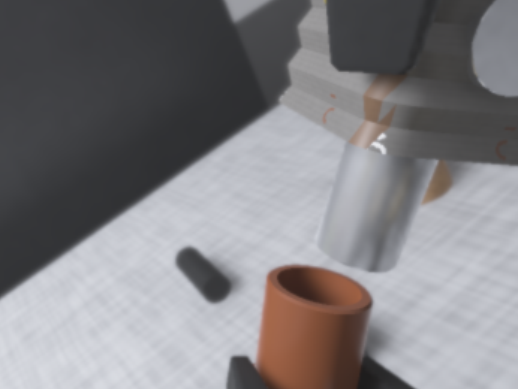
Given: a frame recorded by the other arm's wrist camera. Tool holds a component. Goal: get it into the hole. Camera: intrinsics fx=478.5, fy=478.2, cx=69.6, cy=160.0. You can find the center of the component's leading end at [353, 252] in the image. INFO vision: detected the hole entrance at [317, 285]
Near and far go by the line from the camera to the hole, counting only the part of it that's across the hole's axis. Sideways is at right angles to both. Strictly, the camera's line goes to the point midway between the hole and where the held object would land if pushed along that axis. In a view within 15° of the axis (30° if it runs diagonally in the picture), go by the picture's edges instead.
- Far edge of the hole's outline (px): [321, 270]
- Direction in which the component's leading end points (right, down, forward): [-0.09, 0.93, 0.36]
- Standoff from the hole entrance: 8 mm
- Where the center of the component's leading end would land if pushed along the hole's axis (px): [345, 300]
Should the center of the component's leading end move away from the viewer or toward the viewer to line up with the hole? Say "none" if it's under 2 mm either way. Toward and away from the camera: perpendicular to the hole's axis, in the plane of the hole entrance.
Away
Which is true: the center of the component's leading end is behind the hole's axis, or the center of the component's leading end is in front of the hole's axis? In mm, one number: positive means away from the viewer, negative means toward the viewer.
-3
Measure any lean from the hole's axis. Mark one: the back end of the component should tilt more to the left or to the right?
left
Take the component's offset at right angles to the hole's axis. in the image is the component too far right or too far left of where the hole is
too far right
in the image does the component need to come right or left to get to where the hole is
left
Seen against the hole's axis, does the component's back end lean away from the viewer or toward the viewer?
Toward
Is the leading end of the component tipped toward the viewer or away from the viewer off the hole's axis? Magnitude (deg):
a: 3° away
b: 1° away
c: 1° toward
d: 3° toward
a
